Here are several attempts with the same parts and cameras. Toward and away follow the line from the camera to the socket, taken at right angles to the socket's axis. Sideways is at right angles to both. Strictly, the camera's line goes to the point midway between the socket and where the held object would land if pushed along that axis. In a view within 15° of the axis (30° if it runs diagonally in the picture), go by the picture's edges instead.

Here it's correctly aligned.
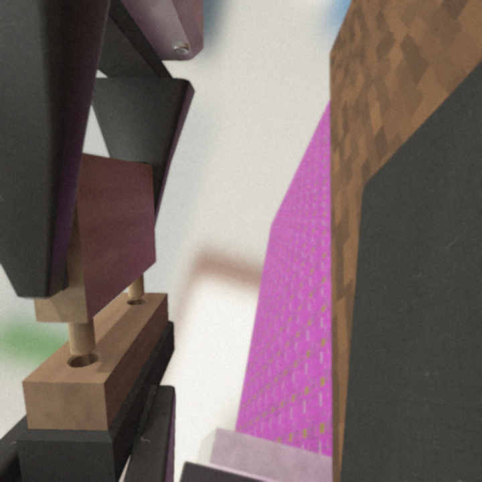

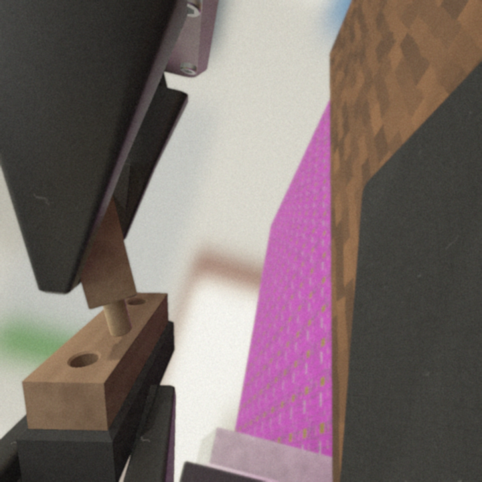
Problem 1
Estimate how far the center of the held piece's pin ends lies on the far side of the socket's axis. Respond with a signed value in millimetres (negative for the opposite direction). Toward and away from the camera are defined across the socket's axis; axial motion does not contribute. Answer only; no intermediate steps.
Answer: 4.8

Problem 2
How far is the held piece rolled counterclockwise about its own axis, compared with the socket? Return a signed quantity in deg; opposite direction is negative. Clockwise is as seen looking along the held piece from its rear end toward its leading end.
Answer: 29

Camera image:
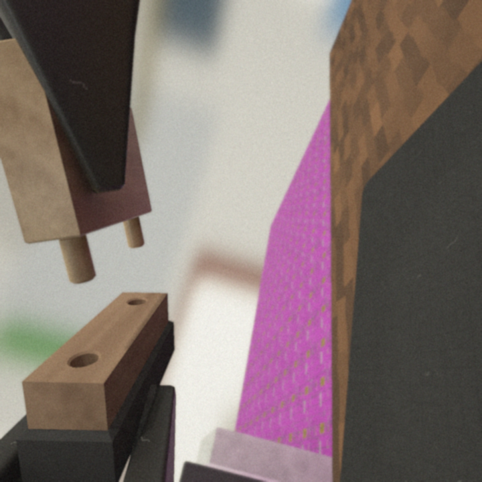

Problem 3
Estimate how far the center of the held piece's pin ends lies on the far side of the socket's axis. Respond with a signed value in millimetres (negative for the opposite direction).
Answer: -2.3

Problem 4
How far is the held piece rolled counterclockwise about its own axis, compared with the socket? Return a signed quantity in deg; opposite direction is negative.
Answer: 1

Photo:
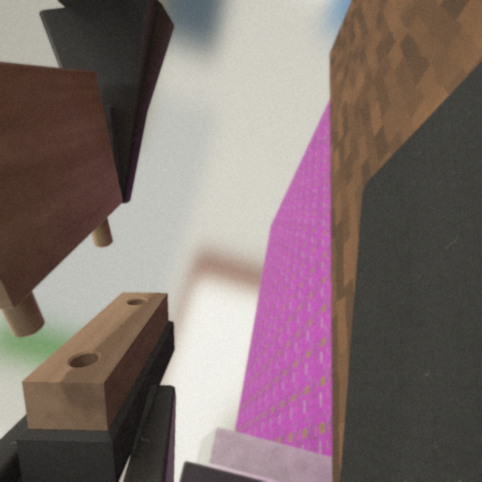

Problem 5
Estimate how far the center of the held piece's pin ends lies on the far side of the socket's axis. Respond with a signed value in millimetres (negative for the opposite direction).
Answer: -7.7

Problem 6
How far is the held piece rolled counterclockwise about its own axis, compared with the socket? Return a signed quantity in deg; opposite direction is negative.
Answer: 1

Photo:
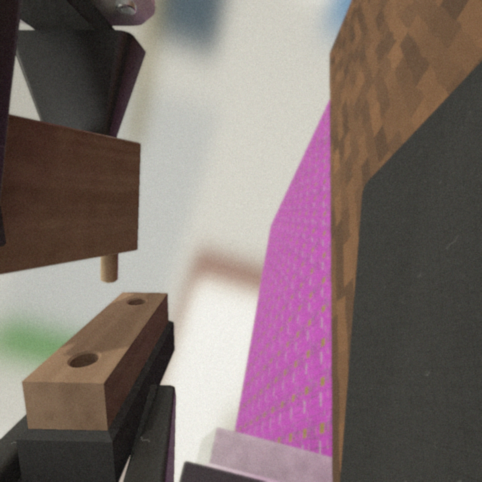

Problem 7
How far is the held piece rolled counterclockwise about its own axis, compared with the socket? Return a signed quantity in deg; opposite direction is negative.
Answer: -28

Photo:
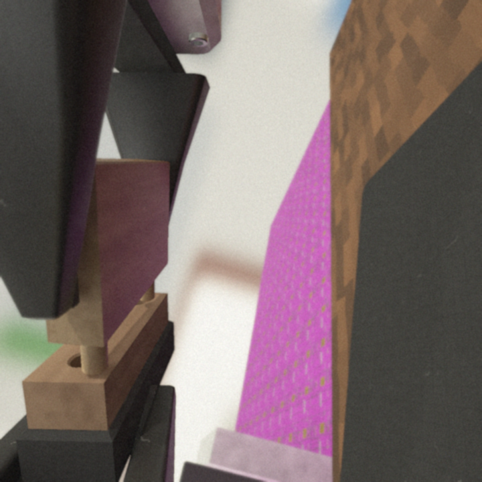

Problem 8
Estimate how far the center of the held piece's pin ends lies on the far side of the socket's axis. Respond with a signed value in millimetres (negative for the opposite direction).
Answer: -5.6

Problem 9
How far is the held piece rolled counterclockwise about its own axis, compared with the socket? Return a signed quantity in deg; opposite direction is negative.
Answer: 0

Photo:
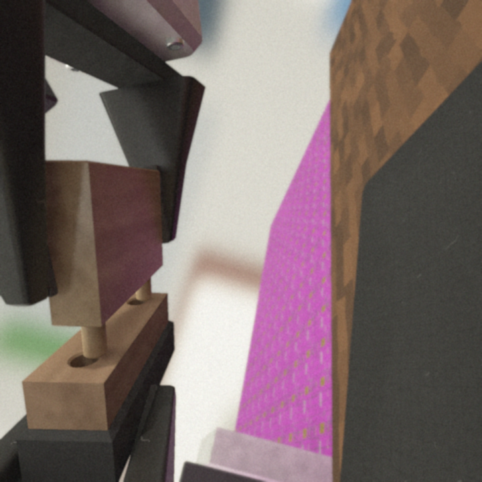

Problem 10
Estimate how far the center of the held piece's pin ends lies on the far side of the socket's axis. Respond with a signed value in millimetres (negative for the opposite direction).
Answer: 0.7

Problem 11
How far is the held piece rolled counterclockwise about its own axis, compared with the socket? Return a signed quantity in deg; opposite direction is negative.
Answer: 0

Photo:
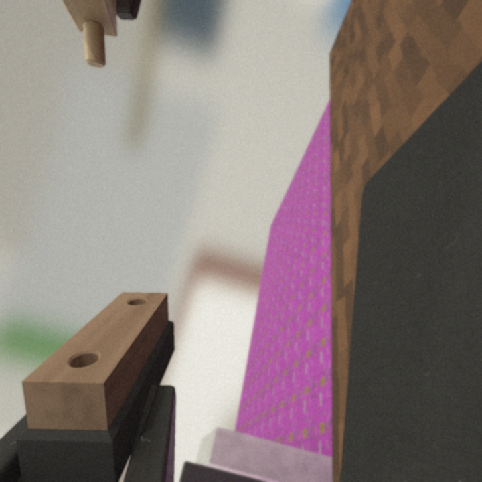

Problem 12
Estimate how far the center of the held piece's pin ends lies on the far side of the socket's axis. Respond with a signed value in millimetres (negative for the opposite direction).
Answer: -4.8

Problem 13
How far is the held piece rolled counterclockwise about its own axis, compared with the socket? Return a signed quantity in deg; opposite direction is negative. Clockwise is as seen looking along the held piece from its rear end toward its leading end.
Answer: 16
